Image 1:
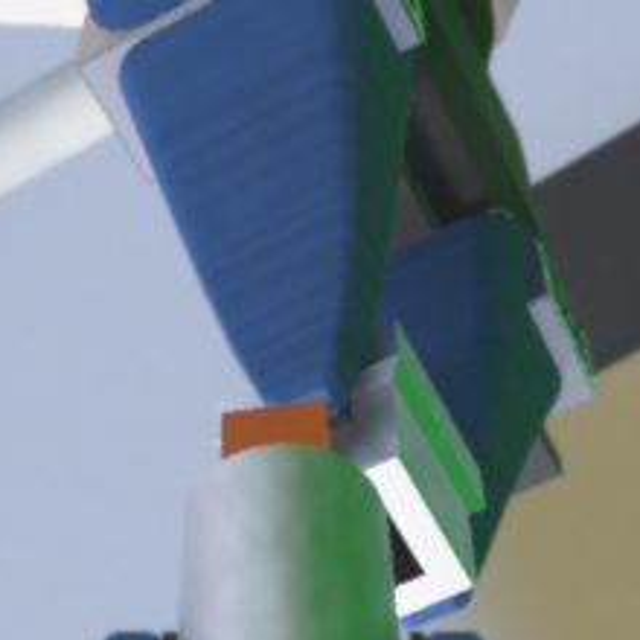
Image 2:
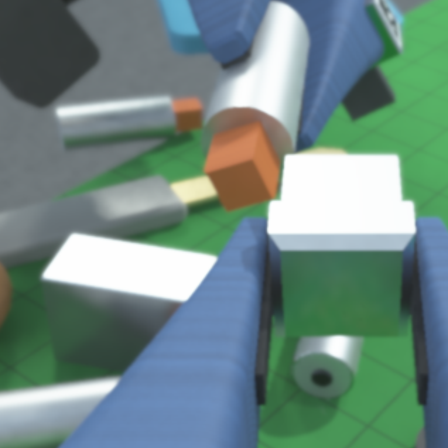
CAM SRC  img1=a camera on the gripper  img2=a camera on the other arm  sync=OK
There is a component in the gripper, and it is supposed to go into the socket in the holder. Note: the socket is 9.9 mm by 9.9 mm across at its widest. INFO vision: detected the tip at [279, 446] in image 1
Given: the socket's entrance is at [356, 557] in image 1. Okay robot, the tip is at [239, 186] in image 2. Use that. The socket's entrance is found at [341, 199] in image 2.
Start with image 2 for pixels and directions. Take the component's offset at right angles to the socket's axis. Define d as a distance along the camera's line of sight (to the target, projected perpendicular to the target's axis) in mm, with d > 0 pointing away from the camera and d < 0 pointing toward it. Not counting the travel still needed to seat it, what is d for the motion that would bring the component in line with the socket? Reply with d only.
-2.5
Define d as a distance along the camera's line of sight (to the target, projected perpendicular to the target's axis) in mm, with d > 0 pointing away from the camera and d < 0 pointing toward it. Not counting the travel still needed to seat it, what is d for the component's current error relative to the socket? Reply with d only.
2.5
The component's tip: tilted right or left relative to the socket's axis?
Left
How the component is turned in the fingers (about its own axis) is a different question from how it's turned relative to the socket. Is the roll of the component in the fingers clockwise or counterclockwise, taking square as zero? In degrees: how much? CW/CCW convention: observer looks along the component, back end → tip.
Counterclockwise, 8°
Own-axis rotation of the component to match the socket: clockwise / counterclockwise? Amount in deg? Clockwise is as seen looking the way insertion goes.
Counterclockwise, 20°
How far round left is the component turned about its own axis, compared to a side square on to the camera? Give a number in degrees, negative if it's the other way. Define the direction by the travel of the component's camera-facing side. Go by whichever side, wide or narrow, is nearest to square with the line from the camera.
+34
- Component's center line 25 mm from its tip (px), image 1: [287, 619]
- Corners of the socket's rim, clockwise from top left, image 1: [289, 540], [379, 500], [423, 574], [335, 611]
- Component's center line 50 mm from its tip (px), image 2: [267, 52]
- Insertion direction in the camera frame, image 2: [0.00, 0.65, -0.76]
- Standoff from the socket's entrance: 5.0 mm
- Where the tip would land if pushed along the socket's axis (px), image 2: [237, 203]
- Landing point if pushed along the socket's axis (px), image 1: [279, 417]
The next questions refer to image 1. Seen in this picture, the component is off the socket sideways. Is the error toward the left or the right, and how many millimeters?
Toward the left, 7.0 mm
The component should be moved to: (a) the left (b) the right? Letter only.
b
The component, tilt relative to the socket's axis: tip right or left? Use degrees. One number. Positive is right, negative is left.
-1
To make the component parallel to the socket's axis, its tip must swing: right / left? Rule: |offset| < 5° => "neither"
neither
